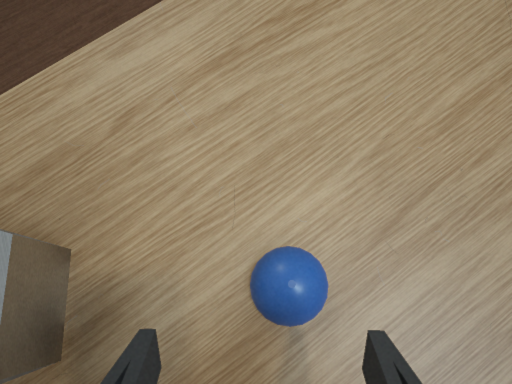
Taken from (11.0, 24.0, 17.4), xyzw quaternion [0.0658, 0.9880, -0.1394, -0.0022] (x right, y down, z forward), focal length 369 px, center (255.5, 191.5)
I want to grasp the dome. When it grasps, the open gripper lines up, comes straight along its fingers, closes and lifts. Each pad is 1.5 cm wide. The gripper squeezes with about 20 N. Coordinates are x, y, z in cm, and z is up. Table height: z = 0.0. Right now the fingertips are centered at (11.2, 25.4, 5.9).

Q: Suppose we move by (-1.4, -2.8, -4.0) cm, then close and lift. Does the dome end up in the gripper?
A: No.

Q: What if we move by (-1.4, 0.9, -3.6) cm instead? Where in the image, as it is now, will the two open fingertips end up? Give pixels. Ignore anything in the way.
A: (223, 355) and (381, 356)
